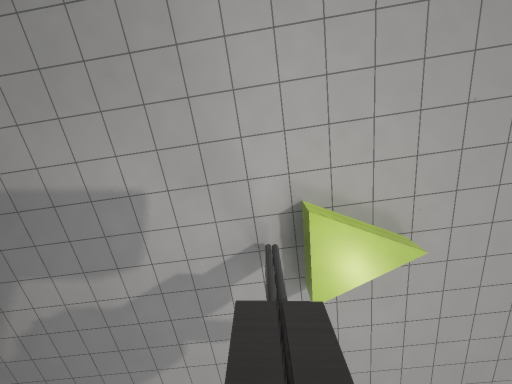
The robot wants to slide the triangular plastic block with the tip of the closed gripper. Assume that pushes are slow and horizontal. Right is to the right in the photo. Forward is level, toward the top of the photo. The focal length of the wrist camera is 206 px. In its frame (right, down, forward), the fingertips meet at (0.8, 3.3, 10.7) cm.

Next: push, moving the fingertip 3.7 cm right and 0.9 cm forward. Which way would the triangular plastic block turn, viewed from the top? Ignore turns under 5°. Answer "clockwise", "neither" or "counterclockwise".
clockwise

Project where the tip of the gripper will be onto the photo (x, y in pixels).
(345, 240)

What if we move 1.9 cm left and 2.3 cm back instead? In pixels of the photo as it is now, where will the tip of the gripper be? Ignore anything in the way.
(235, 291)

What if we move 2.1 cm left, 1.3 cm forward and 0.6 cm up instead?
(227, 240)

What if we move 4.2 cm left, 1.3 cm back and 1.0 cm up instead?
(186, 289)
